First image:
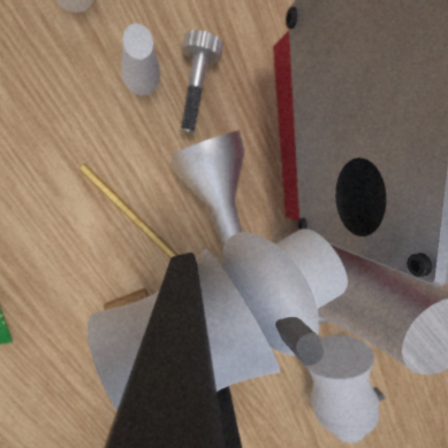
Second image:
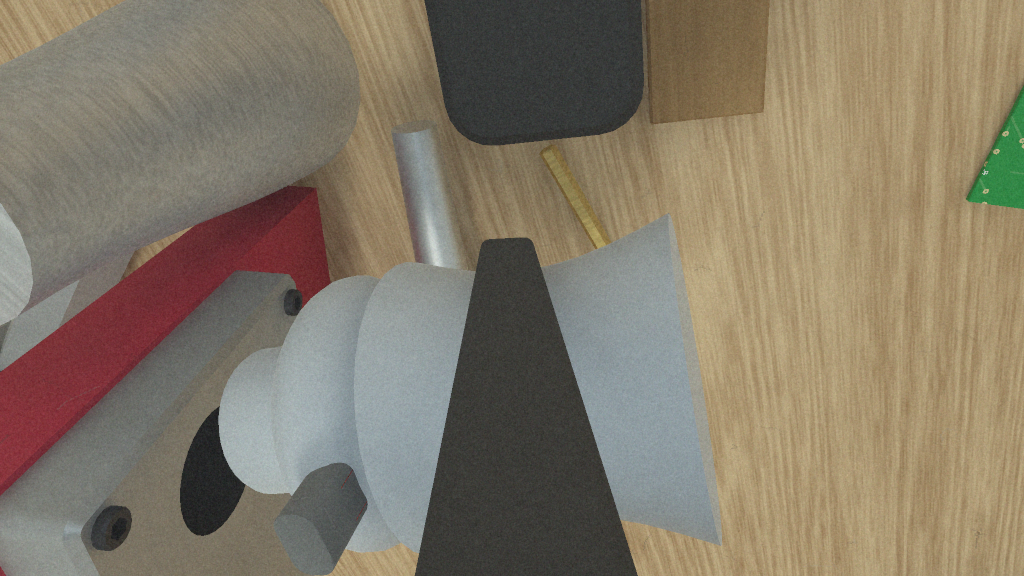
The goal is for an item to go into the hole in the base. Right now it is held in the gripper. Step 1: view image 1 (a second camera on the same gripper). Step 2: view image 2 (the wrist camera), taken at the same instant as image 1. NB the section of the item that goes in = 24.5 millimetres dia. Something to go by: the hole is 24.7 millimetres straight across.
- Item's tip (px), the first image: (321, 260)
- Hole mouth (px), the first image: (357, 198)
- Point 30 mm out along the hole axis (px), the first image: (268, 217)
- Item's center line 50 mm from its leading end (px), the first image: (188, 338)
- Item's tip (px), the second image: (269, 419)
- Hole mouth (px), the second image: (220, 467)
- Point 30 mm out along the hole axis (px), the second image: (371, 484)
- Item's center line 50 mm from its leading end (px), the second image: (548, 388)
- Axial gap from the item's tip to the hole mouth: 15 mm
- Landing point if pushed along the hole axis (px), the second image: (189, 411)
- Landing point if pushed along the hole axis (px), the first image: (363, 251)
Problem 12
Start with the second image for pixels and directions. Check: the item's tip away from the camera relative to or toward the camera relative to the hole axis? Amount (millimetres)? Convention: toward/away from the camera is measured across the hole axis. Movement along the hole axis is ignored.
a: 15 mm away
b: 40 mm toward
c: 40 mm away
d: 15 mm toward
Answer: d
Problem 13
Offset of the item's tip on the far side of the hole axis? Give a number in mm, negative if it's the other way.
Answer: -15
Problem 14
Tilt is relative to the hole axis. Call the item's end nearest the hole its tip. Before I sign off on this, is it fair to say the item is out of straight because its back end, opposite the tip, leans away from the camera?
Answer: No
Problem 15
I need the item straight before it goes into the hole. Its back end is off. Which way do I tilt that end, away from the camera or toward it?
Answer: Away from the camera.
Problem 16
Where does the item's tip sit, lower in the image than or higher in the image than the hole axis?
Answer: Higher
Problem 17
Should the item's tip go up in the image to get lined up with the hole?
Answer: No
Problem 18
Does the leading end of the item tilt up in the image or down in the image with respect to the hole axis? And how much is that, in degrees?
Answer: Down, 9°
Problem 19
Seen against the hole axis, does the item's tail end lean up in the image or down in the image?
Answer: Up
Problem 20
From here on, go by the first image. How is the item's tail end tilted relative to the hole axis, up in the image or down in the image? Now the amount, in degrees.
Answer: Down, 18°
